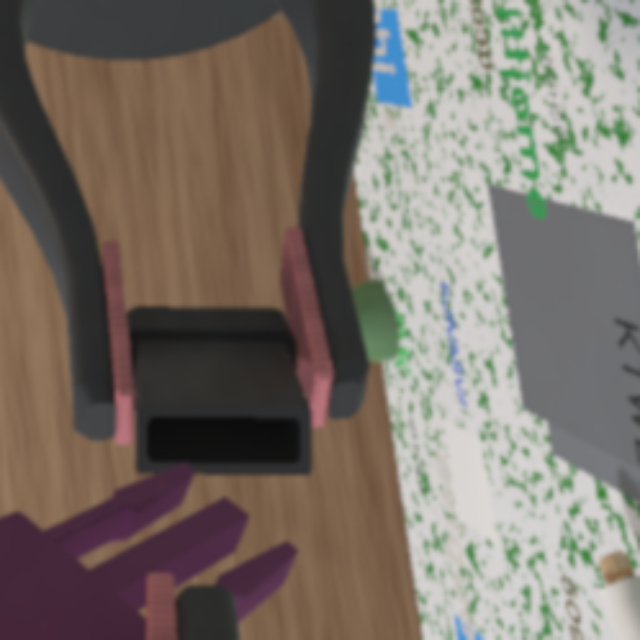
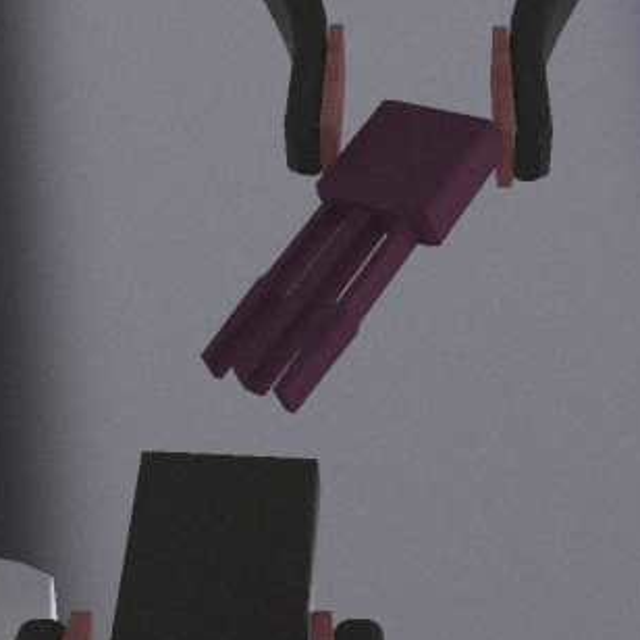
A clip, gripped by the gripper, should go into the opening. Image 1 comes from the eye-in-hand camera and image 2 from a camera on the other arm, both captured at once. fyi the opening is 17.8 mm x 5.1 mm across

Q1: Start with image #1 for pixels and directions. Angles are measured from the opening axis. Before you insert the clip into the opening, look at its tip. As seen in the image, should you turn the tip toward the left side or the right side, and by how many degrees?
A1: The left side, 30.8 degrees
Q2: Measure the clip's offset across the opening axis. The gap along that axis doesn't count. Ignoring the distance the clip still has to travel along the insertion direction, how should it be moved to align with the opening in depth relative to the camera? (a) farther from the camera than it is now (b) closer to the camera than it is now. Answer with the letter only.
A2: b
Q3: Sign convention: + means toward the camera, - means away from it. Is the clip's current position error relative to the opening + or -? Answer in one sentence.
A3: The error is -.
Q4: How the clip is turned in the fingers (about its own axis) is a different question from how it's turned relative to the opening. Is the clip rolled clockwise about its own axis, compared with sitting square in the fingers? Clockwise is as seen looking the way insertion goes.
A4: Yes
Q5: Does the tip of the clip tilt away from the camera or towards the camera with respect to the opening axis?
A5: Away
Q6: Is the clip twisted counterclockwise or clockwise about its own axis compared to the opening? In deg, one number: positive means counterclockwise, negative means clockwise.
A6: -24.4
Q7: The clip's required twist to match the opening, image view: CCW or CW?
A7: CCW
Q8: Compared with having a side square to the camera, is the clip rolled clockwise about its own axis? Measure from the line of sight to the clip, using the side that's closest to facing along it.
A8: No
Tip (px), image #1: (232, 522)
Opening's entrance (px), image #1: (223, 440)
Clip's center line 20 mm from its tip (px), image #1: (133, 578)
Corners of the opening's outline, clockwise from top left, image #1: (147, 415), (301, 417), (301, 464), (146, 462)
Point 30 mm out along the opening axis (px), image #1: (243, 538)
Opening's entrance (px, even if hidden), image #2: (232, 469)
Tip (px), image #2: (245, 384)
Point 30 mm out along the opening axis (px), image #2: (257, 242)
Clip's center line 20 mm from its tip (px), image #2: (337, 264)
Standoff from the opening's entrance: 12.6 mm
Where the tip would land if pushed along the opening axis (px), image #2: (234, 486)
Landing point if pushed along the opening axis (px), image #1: (225, 482)
